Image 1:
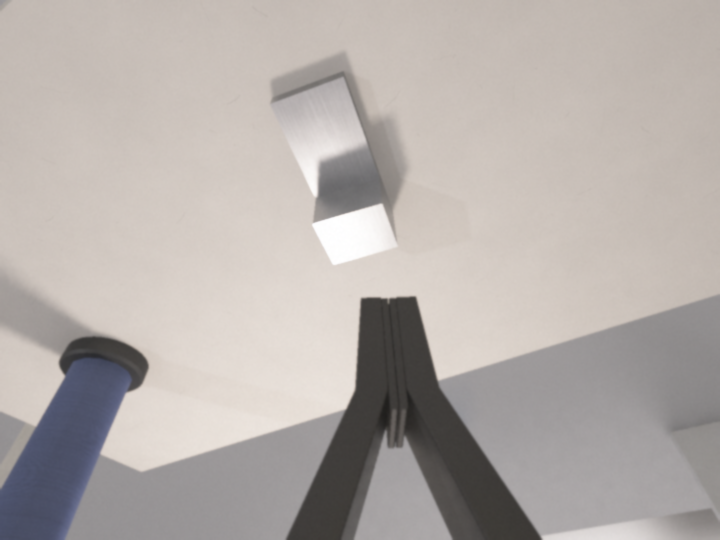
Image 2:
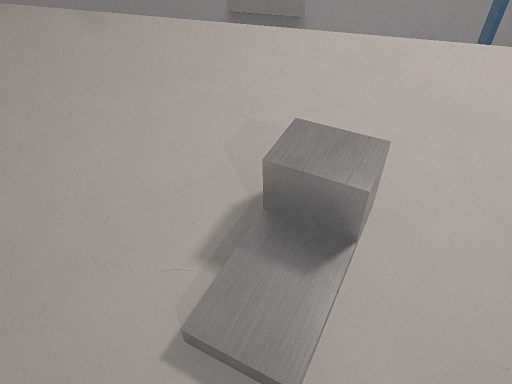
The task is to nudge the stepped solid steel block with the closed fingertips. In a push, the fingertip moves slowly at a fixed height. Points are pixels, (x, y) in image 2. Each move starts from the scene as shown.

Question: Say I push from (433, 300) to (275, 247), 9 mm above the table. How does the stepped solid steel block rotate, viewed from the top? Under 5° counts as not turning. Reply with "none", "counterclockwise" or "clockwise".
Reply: clockwise

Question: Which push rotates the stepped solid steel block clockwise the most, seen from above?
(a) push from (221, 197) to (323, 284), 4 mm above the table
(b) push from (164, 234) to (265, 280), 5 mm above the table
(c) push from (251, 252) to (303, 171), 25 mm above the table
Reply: (c)

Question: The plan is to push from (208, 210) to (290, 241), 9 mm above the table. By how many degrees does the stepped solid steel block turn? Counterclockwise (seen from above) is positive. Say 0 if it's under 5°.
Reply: 19

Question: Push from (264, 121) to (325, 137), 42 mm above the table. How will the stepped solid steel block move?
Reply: It slides, and turns clockwise by about 20° (seen from above).

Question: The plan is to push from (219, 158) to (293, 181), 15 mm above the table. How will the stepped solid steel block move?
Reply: It slides, and turns clockwise by about 15° (seen from above).

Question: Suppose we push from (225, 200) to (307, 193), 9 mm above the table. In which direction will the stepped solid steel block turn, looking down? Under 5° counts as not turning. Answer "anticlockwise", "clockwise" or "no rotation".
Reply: clockwise

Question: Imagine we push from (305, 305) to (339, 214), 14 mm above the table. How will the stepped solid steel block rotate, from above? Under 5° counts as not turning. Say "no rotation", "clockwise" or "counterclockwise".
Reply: counterclockwise

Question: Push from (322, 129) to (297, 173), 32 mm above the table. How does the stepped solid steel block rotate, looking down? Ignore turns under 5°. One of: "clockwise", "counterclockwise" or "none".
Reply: counterclockwise

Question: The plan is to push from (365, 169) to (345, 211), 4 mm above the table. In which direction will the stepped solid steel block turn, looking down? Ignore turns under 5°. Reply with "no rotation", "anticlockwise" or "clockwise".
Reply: clockwise
